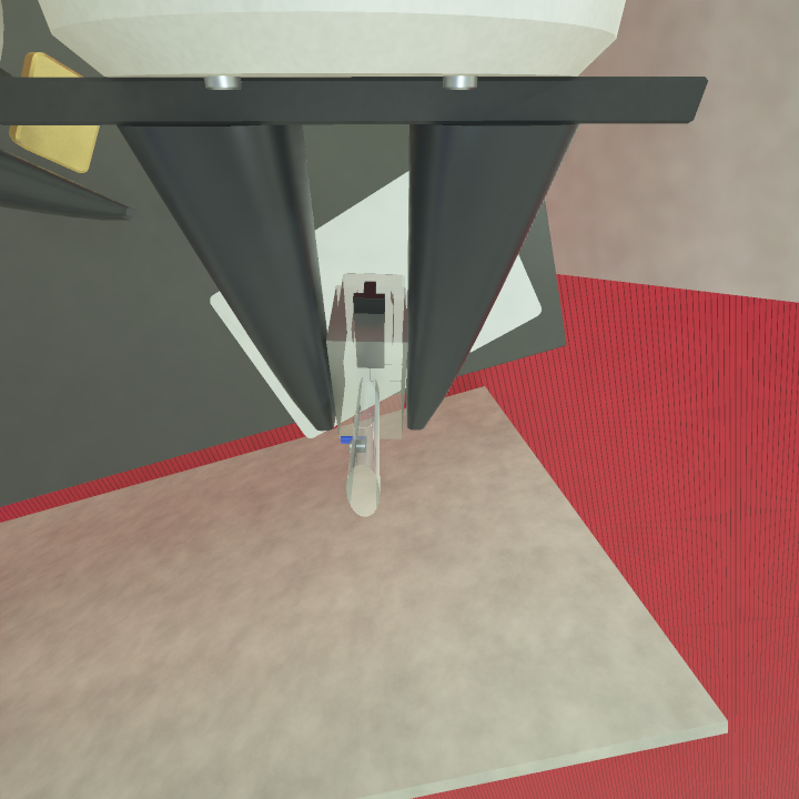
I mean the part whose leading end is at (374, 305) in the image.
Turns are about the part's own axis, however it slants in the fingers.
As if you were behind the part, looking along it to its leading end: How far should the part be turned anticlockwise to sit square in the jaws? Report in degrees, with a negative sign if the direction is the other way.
2
